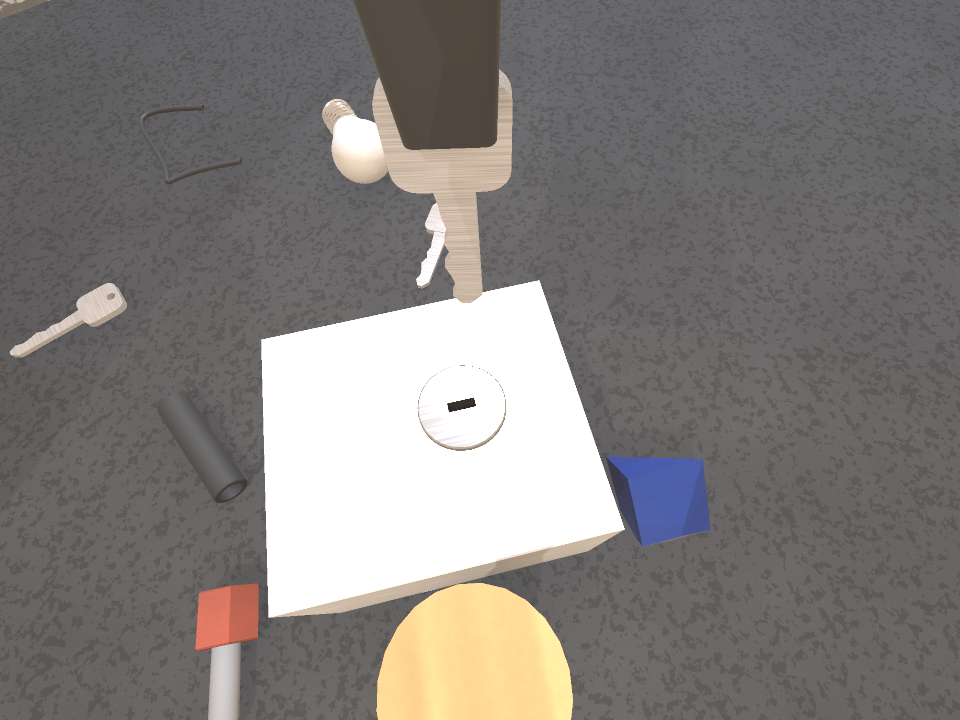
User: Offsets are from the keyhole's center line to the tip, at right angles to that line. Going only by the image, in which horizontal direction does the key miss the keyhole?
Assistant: Rightward
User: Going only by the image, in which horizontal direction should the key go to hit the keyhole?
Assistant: Leftward
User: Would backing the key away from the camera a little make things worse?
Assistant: Yes
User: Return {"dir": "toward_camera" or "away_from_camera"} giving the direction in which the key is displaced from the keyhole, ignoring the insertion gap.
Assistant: {"dir": "away_from_camera"}
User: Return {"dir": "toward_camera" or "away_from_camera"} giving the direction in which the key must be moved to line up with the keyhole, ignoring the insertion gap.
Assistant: {"dir": "toward_camera"}
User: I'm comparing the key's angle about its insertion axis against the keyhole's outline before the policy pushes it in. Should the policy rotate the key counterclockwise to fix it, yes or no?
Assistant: Yes.
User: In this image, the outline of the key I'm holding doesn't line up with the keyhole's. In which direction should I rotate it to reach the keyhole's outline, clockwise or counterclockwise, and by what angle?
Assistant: Counterclockwise, 13°.
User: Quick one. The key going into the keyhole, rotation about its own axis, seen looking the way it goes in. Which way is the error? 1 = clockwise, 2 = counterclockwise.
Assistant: 1
